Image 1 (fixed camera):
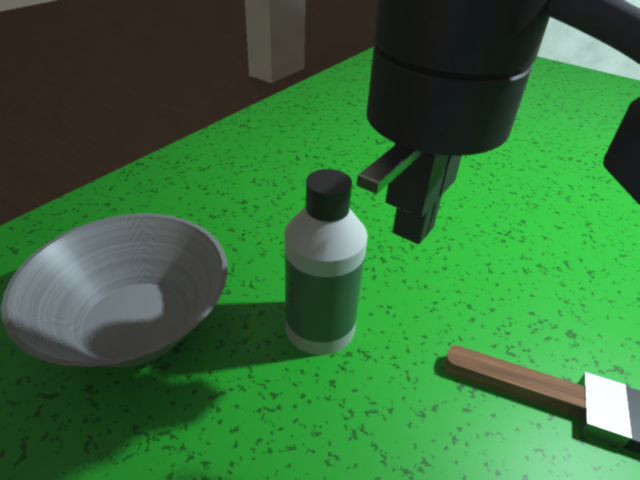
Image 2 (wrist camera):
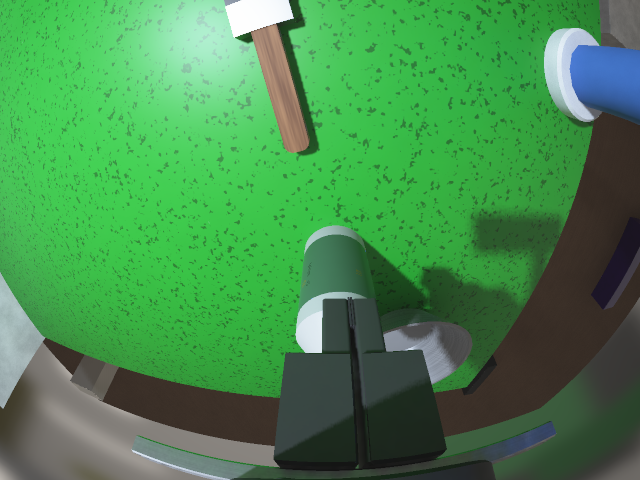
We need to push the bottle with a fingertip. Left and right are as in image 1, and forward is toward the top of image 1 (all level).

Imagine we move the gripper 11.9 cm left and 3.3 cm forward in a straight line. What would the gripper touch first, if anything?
The bottle
